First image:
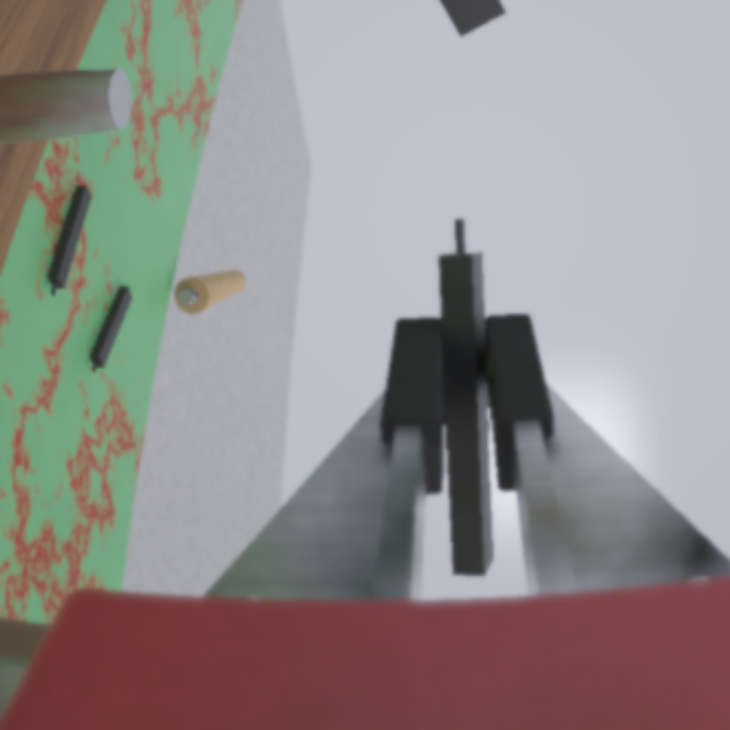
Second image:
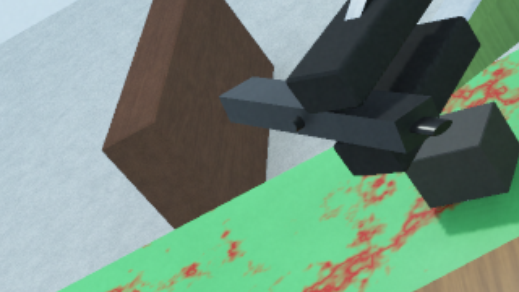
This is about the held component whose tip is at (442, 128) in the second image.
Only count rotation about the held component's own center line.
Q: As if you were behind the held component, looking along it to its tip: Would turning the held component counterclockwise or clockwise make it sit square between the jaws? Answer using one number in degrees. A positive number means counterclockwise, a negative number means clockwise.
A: -13
